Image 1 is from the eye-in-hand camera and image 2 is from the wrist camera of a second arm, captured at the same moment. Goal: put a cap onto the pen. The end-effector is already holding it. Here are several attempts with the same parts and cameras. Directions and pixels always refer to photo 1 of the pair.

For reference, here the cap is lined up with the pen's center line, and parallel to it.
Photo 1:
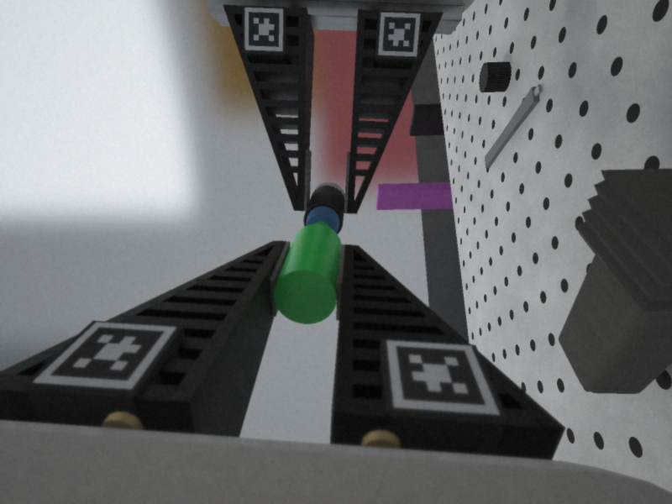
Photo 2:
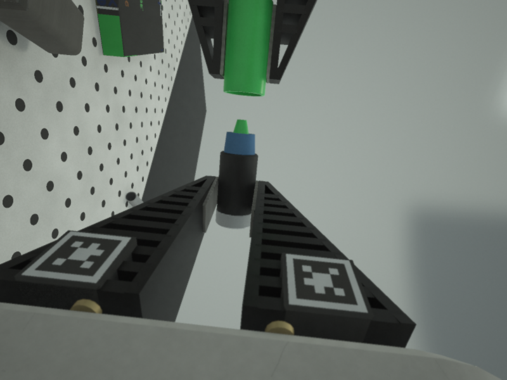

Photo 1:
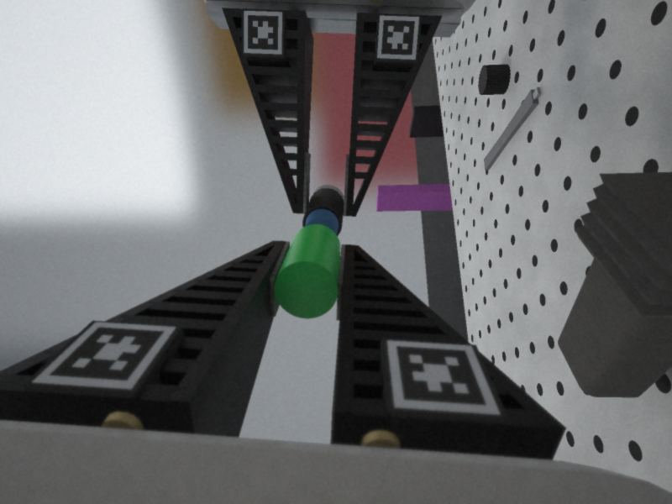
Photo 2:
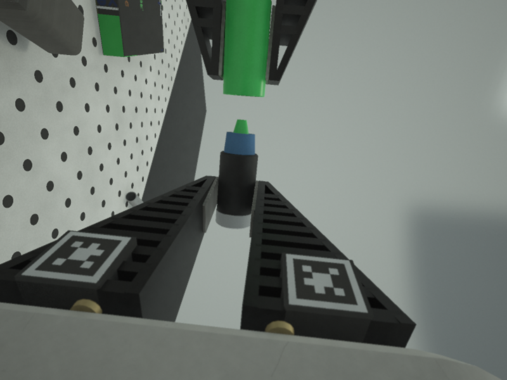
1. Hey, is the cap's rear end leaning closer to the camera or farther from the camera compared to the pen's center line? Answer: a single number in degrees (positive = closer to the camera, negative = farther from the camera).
4
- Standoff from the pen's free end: 10 mm

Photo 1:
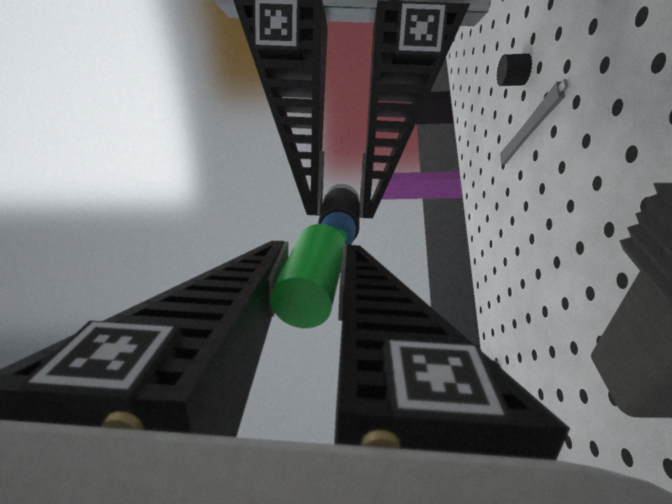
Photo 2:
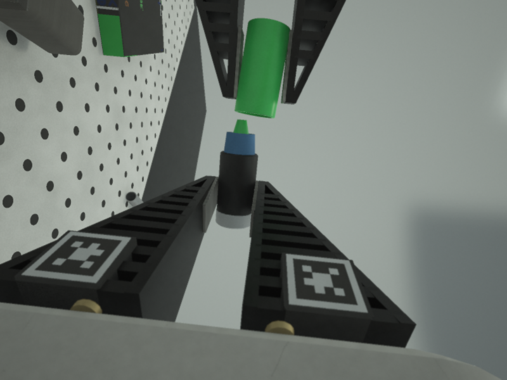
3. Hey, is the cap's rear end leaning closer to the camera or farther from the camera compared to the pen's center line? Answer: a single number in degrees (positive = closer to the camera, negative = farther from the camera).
-3
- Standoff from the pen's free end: 3 mm

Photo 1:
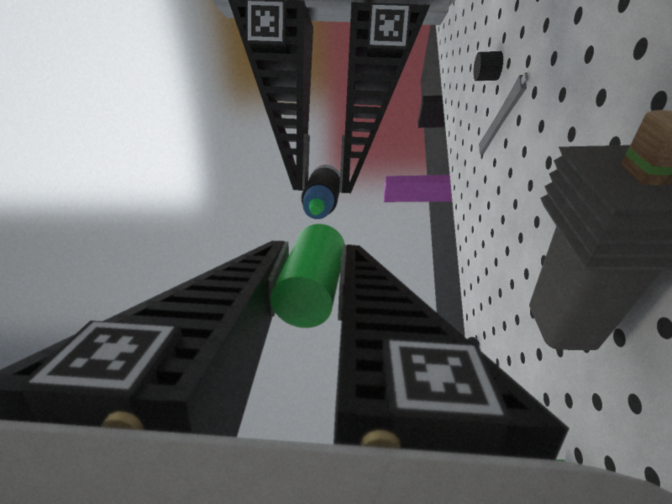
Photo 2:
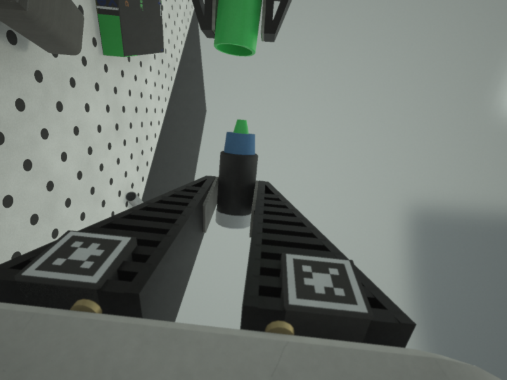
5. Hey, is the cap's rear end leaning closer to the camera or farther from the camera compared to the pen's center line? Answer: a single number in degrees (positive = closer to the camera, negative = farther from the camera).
-3
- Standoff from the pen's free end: 28 mm

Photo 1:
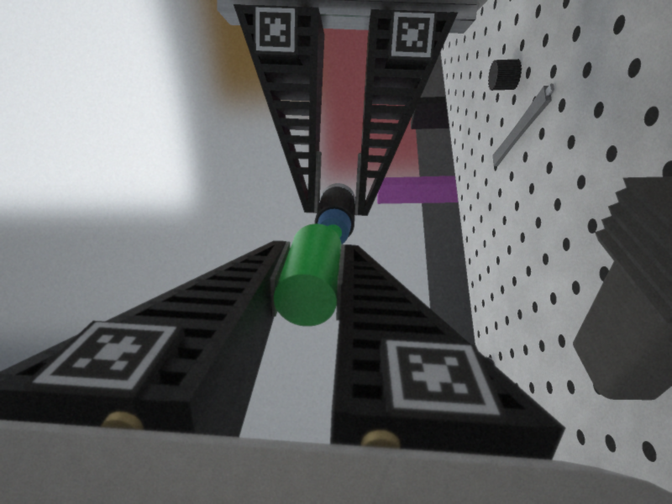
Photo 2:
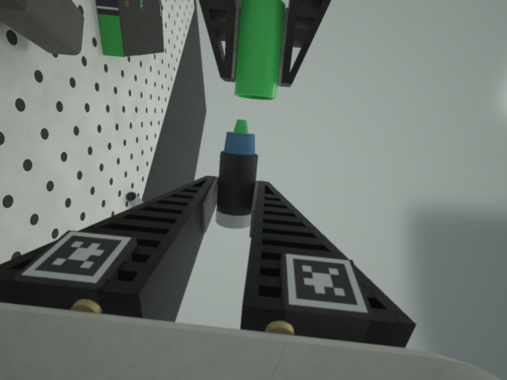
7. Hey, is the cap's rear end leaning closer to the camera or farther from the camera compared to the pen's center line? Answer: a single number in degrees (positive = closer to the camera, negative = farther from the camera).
-1
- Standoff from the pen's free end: 10 mm

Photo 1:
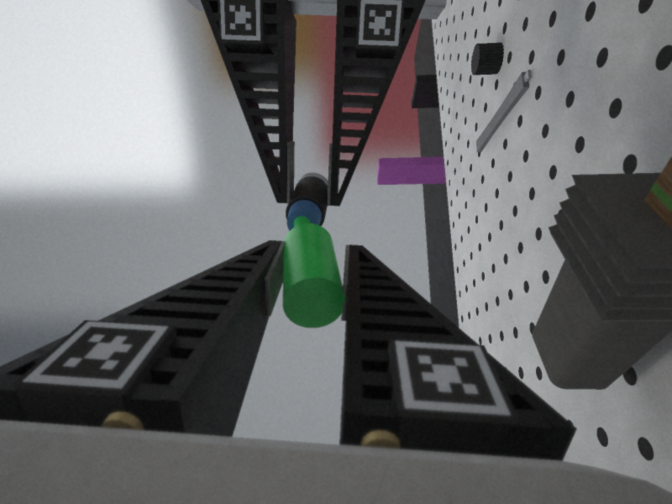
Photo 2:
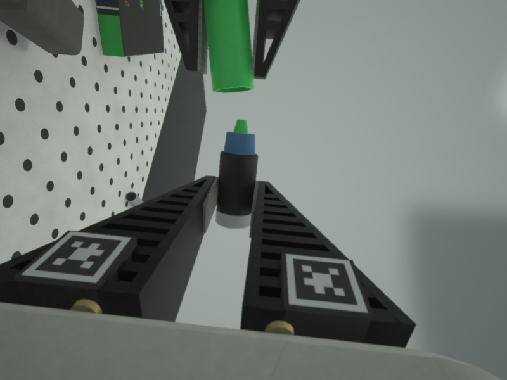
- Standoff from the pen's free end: 12 mm
